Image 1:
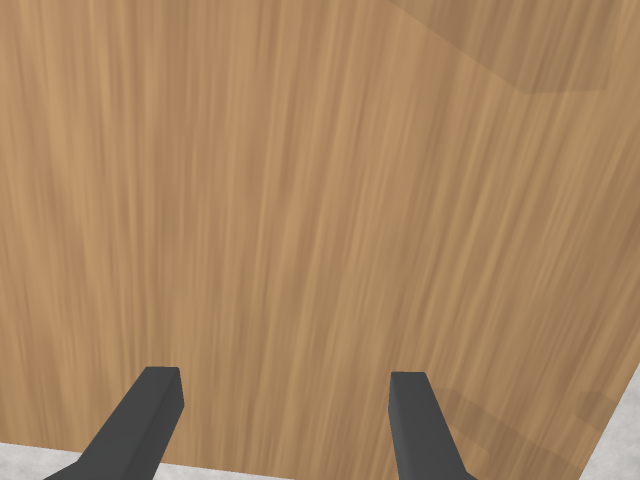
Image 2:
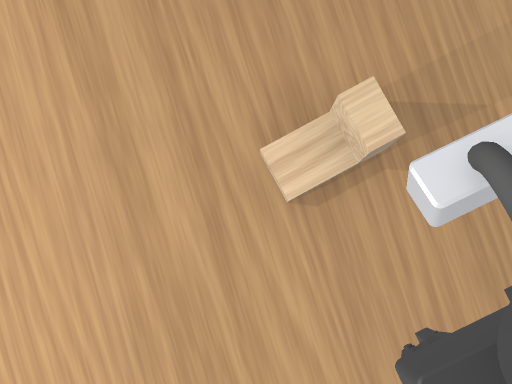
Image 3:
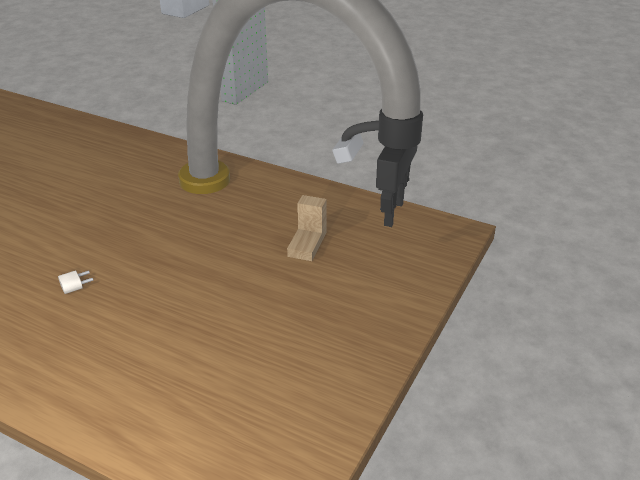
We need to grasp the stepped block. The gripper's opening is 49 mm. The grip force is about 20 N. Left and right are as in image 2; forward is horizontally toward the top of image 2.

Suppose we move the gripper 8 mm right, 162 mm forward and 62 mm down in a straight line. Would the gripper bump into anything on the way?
Yes
